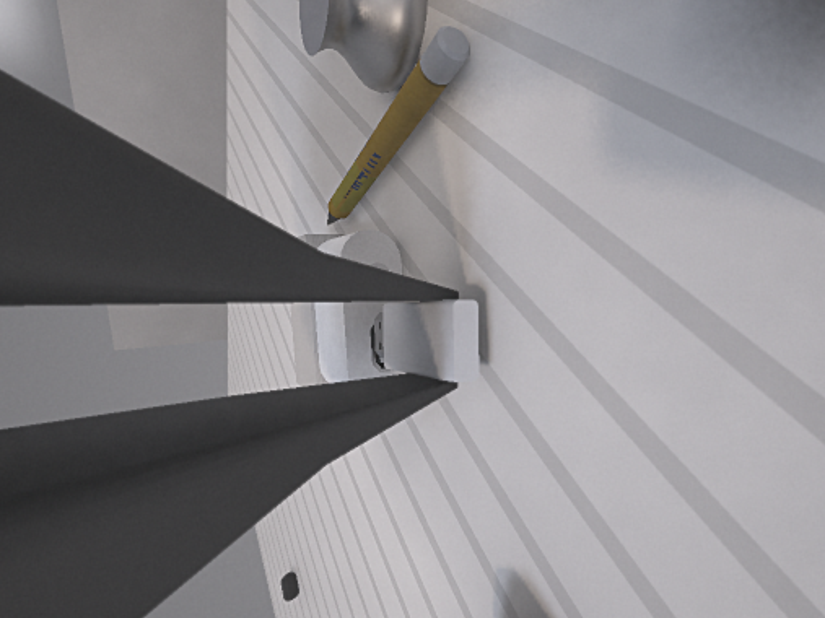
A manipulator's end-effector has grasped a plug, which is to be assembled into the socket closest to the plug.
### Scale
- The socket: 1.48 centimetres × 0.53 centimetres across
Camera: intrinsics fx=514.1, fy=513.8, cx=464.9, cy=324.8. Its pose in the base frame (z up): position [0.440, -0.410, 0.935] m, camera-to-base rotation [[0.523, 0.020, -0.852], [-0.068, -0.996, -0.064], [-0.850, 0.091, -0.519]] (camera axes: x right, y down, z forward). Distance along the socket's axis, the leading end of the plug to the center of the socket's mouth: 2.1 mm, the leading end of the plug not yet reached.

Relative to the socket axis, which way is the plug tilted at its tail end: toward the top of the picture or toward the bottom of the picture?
up

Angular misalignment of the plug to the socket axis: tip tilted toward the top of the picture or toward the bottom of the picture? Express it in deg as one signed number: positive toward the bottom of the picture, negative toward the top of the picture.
3

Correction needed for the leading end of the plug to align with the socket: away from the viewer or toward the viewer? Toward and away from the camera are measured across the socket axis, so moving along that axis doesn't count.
away

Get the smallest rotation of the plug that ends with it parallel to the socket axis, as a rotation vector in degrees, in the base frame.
[0, -2, -2]

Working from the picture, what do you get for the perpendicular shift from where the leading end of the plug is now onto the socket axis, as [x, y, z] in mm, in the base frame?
[-0.1, -3.7, -1.1]

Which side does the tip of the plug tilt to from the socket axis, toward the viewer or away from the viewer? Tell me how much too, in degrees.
toward, 1°

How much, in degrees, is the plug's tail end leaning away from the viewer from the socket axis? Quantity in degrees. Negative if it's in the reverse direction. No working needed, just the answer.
1
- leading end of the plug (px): [381, 334]
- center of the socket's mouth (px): [382, 345]
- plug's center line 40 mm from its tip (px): [448, 339]
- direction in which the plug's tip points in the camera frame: [-0.55, -0.01, 0.83]
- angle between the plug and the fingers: 71°
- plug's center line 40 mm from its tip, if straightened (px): [443, 346]
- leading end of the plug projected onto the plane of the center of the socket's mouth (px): [378, 334]
